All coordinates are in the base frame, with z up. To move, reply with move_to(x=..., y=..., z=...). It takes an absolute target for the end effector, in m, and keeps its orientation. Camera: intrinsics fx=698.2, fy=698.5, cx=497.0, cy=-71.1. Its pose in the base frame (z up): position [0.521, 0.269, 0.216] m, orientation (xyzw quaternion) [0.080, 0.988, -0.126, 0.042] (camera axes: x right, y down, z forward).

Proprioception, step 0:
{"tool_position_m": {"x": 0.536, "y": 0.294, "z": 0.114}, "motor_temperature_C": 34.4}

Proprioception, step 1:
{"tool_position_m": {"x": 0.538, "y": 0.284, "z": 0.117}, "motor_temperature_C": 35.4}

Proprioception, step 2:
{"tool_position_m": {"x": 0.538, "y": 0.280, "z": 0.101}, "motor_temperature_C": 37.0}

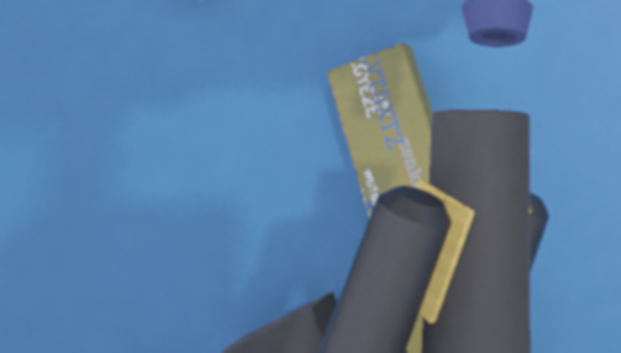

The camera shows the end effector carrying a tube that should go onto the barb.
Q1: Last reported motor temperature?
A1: 37.0 C

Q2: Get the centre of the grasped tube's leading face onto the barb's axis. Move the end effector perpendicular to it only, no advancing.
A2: move_to(x=0.535, y=0.280, z=0.104)

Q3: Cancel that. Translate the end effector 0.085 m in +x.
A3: move_to(x=0.623, y=0.280, z=0.101)
